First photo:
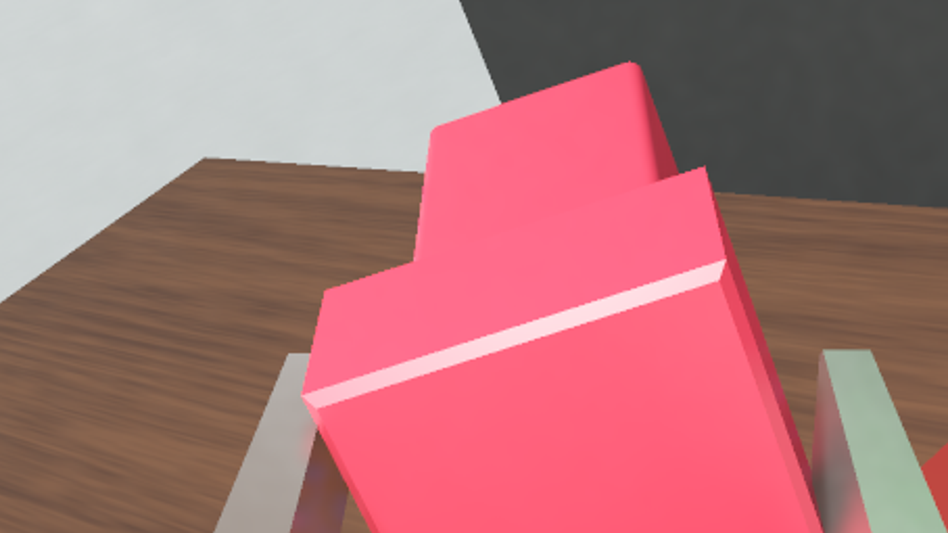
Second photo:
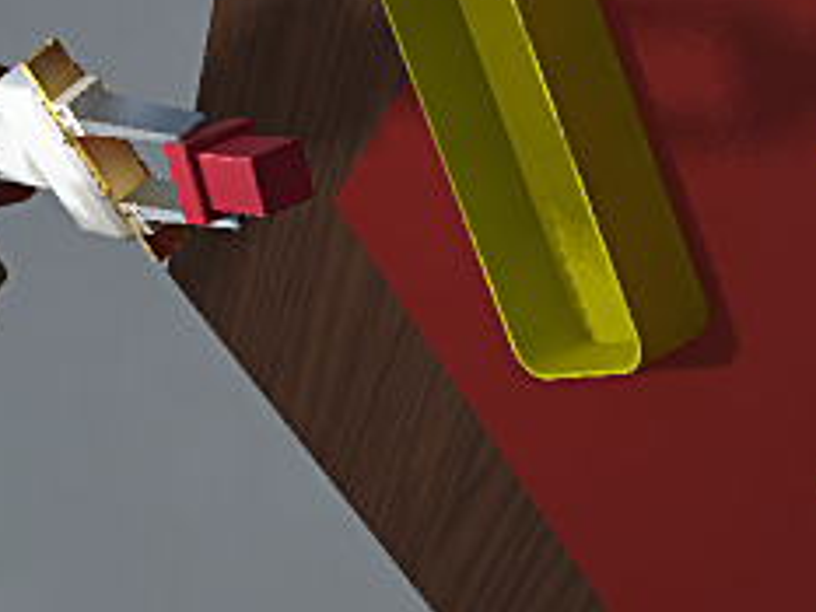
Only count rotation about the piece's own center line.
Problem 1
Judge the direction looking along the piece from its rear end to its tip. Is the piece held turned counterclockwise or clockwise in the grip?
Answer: counterclockwise
